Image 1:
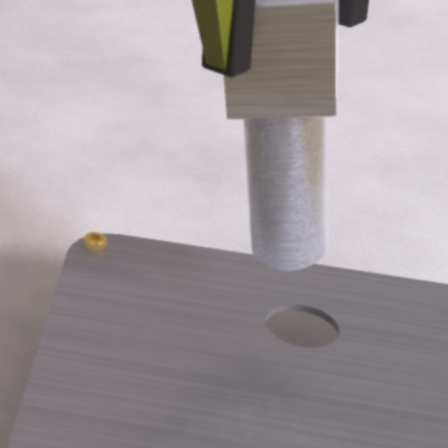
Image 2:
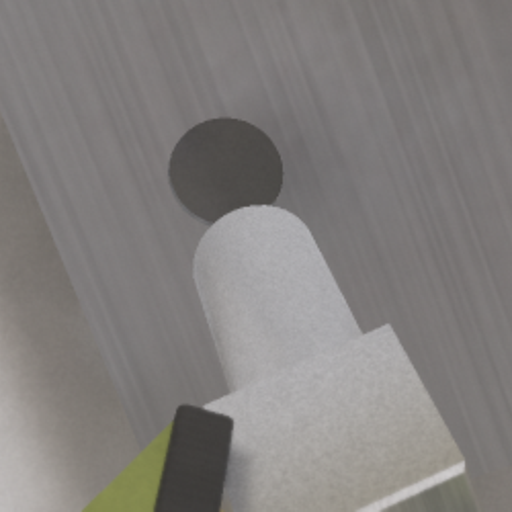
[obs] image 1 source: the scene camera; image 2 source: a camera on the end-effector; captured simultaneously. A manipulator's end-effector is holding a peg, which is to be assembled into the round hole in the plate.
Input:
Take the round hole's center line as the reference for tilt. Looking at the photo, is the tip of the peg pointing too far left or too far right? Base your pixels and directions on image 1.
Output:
It's pointing too far right.
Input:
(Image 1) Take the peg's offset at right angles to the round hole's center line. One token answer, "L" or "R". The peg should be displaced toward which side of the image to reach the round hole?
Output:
R
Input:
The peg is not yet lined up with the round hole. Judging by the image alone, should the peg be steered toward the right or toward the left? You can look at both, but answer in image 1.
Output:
Toward the right
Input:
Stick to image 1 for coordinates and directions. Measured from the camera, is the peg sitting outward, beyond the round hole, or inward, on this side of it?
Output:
Inward
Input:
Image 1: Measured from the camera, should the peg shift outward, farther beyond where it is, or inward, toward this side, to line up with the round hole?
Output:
Outward
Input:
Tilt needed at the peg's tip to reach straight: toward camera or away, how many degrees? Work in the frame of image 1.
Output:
Toward, 12°
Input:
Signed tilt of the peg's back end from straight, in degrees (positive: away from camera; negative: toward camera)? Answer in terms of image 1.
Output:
-12°
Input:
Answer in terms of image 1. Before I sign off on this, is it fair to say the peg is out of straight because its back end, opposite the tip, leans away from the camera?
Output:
No
